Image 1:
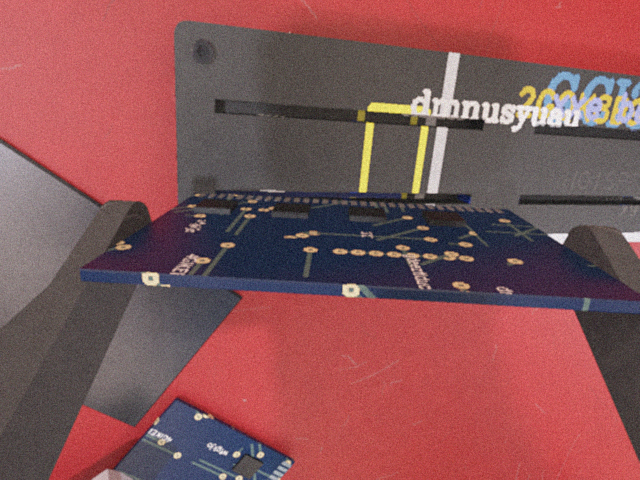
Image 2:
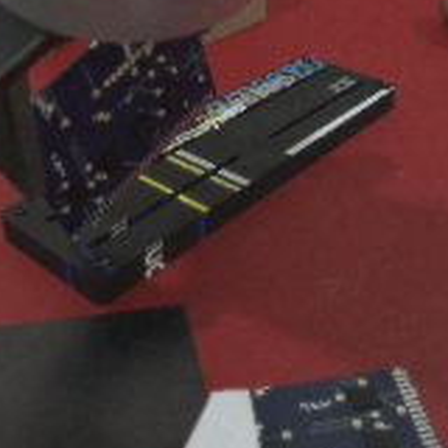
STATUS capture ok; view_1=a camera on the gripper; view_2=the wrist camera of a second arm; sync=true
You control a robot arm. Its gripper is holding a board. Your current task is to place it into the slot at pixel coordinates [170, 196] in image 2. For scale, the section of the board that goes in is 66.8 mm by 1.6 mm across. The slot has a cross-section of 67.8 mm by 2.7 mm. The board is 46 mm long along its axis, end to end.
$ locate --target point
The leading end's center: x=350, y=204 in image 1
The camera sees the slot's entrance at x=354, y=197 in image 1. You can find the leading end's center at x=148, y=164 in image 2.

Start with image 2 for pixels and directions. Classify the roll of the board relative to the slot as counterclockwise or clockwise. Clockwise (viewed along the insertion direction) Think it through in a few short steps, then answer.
Across its leading end, its midline runs from x=76, y=241 to x=213, y=97
Matched to the slot, that would run from x=74, y=240 to x=215, y=98
So it's rolled about 2° counterclockwise
Answer: Counterclockwise

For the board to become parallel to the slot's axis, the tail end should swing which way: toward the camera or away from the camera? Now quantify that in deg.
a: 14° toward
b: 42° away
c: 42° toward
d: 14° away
d

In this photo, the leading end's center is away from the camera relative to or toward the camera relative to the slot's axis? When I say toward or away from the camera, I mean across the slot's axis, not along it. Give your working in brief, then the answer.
Image 2: leading end at x=148, y=164, slot at x=170, y=196
Image 1: leading end at x=350, y=204, slot at x=354, y=197
Let g be the gap along the axis, d the offset away from image 2's camera, and s the offset to the right in image 2
s ≈ -6.1 mm
In image 2 it looks 9.9 mm out along the axis: 0.83 g + 0.56 d + 0.01 s = 9.9
In image 1 it looks 1.6 mm across the axis (down is positive): -0.97 d + 0.26 s = 1.6
Solving: g = 14.2 mm, d = -3.3 mm
Answer: Toward
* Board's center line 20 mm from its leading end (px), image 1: x=353, y=229
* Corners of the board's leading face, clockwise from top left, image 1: x=202, y=192, x=501, y=208, x=500, y=216, x=202, y=200
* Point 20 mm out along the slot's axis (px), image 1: x=389, y=219
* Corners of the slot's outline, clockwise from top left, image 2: x=85, y=245, x=236, y=154, x=242, y=156, x=91, y=248
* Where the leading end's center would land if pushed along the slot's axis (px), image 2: x=151, y=203
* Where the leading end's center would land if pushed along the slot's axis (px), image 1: x=329, y=190

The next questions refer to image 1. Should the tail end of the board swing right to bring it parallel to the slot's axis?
Yes

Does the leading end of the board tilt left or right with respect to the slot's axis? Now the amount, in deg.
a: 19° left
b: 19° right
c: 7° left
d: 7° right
b

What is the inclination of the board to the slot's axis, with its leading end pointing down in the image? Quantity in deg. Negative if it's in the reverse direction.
2

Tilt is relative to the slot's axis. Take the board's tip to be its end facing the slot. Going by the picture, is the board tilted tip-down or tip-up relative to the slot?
tip-down
